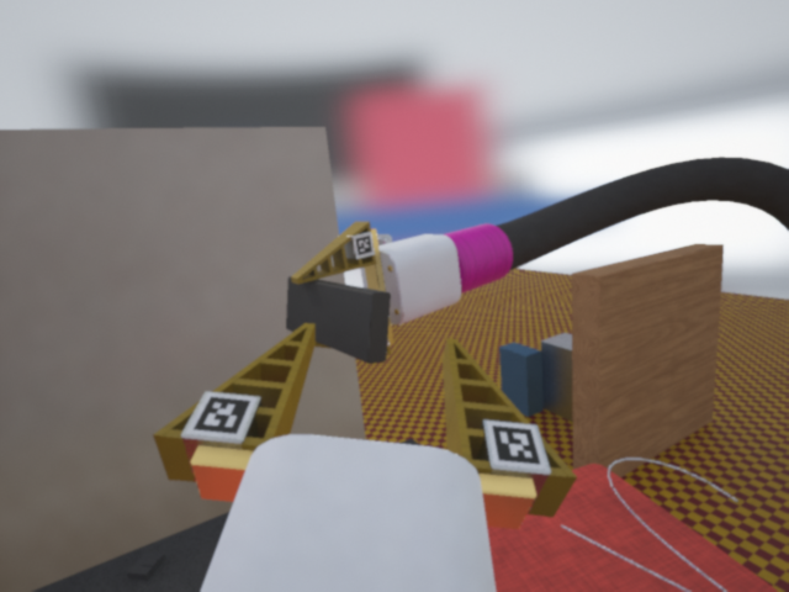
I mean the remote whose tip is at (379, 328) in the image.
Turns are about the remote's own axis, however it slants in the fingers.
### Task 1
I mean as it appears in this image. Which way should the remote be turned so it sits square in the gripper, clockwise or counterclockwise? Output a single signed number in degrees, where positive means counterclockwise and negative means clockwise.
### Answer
+16
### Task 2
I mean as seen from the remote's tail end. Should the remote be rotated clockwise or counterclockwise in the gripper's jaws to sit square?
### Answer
Clockwise
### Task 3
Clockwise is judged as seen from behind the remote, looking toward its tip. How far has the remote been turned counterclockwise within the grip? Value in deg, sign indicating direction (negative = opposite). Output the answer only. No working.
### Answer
+16
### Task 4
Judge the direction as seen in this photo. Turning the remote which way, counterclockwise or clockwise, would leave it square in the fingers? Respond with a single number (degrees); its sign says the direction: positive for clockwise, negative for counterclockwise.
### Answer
-16
